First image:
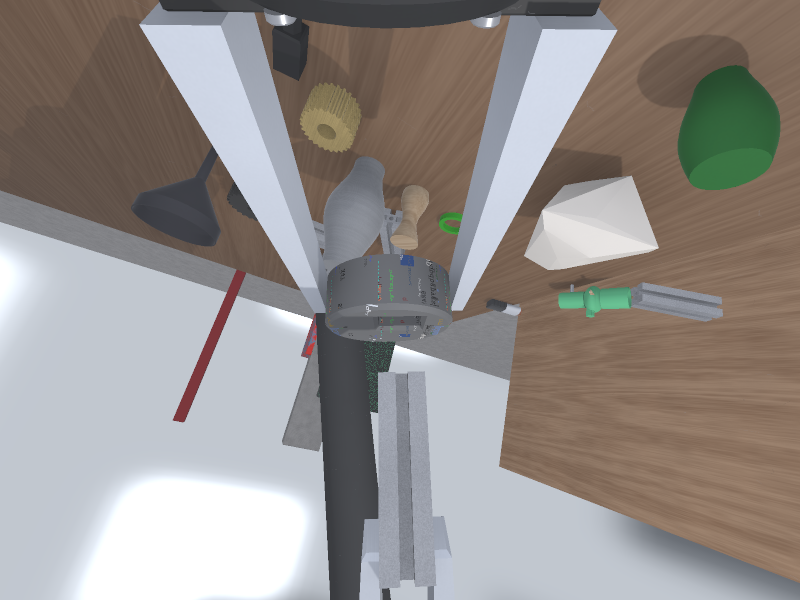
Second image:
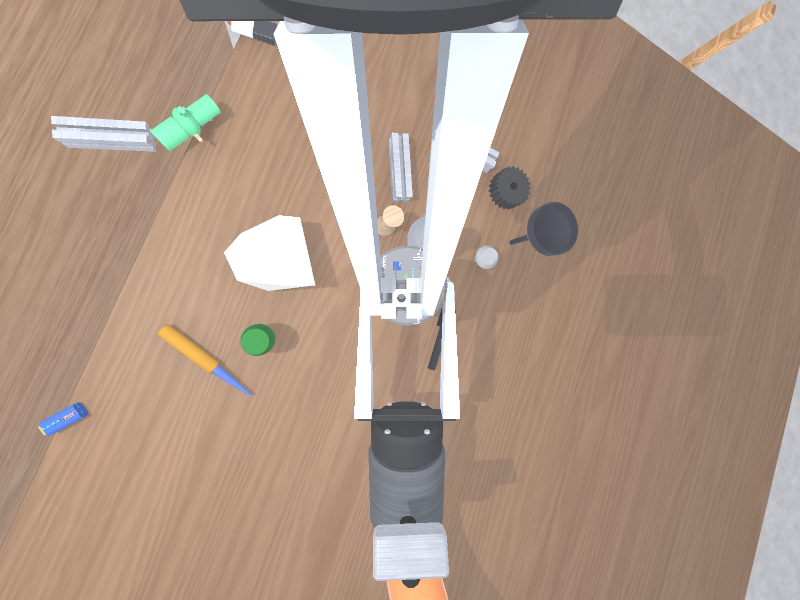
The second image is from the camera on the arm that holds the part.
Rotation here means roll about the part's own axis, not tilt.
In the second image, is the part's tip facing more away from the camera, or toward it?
Away

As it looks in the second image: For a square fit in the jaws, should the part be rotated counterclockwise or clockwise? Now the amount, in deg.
0°
